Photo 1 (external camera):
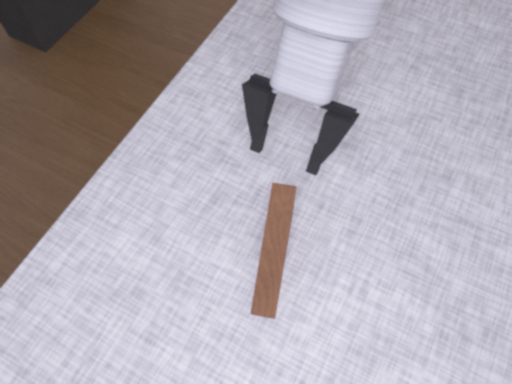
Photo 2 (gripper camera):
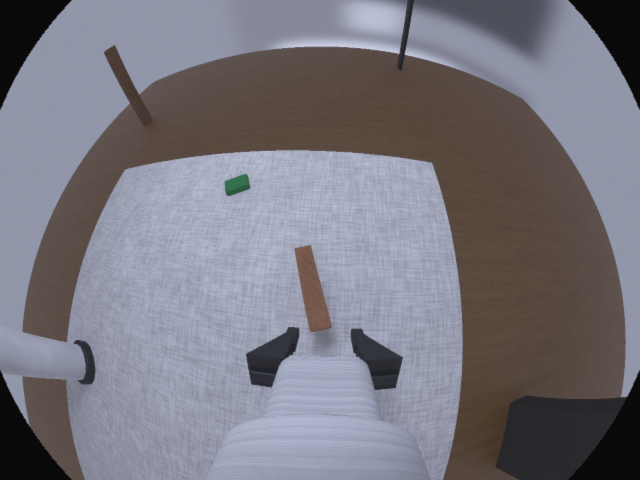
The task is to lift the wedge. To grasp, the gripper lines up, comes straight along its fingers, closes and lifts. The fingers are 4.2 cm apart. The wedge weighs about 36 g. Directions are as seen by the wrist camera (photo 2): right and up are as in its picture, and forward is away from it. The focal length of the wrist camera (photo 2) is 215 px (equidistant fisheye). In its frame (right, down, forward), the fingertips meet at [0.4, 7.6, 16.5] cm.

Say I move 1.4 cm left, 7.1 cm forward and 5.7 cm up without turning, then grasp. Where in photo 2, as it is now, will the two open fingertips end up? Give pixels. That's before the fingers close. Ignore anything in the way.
[292, 256] and [330, 257]

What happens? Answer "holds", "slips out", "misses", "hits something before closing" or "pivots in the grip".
misses

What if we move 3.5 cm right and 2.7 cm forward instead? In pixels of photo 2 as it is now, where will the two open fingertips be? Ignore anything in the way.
[339, 320] and [382, 319]

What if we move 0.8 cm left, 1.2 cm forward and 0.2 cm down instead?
[292, 328] and [339, 329]

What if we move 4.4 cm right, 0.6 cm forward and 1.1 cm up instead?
[352, 317] and [399, 315]

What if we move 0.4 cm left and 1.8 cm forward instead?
[296, 323] and [343, 325]

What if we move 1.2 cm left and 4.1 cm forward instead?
[291, 315] and [332, 316]

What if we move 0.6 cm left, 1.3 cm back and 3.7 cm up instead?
[288, 293] and [346, 295]

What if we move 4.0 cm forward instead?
[303, 315] and [345, 316]

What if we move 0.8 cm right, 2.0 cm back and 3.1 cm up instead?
[306, 304] and [366, 304]
